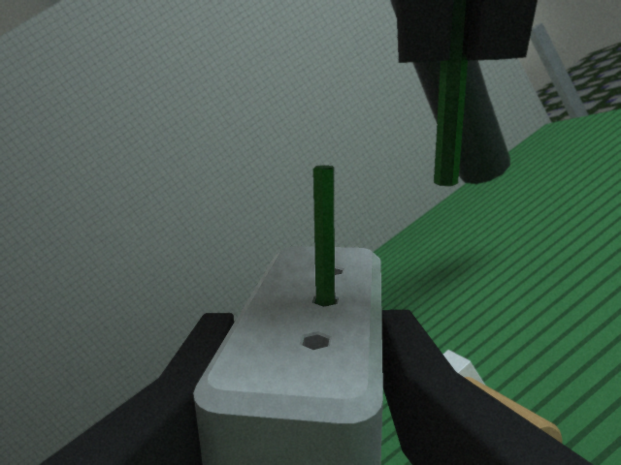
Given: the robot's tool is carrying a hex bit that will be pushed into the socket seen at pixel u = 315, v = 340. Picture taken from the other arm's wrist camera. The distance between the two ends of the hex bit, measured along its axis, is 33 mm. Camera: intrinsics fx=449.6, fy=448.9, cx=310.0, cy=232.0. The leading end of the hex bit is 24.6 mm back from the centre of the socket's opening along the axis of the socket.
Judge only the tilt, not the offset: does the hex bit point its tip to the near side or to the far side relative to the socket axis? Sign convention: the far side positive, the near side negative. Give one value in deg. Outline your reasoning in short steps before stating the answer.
If it were straight, the hex bit would be seen about 78° from end-on
It's seen about 77° from end-on
Its rear end leans 78 - 77 = 1° to the near side, so its tip points to the far side
=> 1
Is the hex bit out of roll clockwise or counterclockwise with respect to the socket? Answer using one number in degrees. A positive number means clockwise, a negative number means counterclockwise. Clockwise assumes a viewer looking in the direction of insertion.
-24
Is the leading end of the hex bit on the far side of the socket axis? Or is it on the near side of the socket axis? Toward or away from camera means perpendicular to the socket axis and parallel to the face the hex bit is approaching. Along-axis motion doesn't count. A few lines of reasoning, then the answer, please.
Tip at (445, 184), socket at (315, 340)
Gap along the axis ≈ 24.6 mm
Pushed straight in, it lands at (437, 305)
Its miss has a component of 41.3 px to the far side
Scale that way ≈ 2.67 px/mm
Offset = 41.3 / 2.67 = 15.5 mm
=> far side
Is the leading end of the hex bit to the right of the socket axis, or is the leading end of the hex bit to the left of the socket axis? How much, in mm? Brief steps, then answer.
Tip at (445, 184), socket at (315, 340)
Gap along the axis ≈ 24.6 mm
Pushed straight in, it lands at (437, 305)
Its miss has a component of 119.9 px right
Scale that way ≈ 5.44 px/mm
Offset = 119.9 / 5.44 = 22.0 mm
=> right, 22.0 mm
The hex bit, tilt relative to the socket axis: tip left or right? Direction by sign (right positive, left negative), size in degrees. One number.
0
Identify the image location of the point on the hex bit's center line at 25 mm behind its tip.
(455, 34)
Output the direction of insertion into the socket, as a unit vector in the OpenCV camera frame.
[0.02, 0.95, 0.31]
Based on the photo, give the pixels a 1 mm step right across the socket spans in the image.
5.7
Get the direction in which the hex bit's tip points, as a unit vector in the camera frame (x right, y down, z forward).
[0.03, 0.94, 0.33]
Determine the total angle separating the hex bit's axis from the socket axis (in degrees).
1°
